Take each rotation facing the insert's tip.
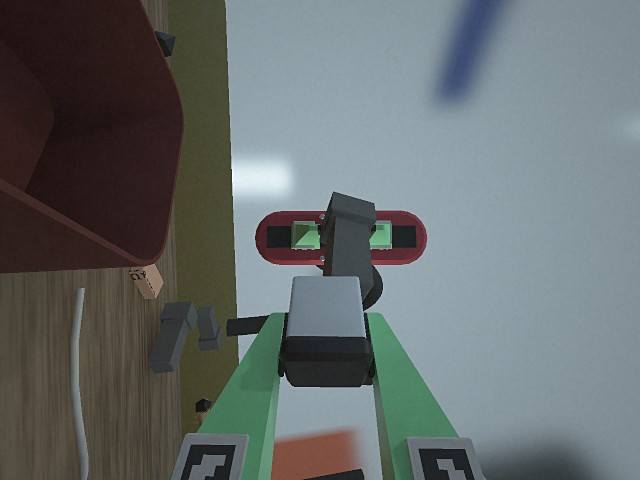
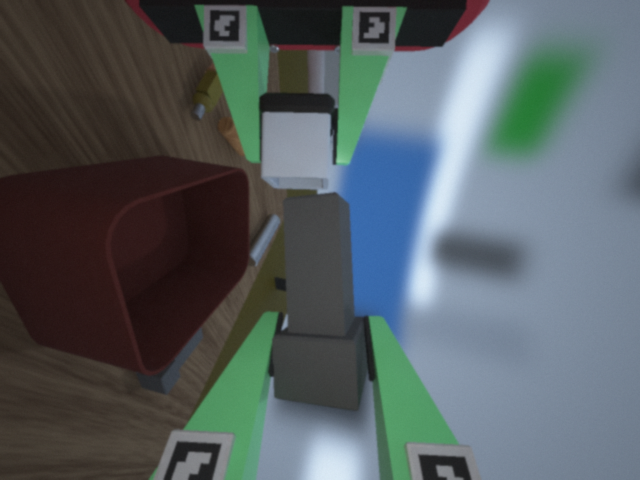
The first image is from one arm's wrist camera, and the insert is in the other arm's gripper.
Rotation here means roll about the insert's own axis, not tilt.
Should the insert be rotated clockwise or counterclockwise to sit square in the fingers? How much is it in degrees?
16.0 degrees counterclockwise
